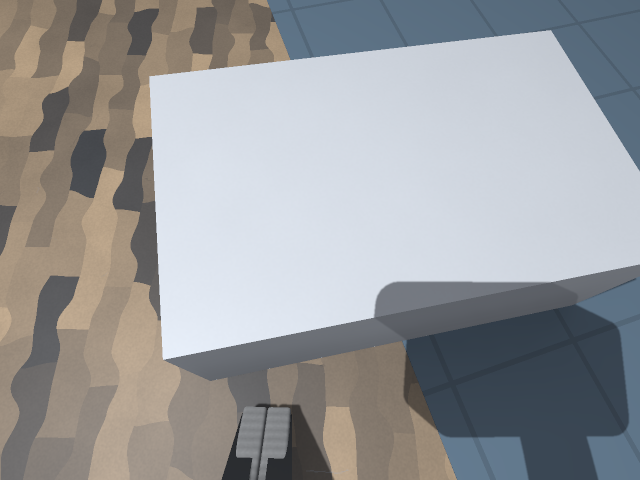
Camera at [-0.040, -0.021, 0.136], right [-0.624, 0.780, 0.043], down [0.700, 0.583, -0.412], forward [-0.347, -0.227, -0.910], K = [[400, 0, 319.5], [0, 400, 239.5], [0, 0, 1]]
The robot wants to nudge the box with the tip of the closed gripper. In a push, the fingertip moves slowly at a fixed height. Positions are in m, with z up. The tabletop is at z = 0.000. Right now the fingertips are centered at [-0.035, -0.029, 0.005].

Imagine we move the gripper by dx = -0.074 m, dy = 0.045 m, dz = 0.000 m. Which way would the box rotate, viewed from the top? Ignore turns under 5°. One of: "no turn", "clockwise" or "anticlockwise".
no turn
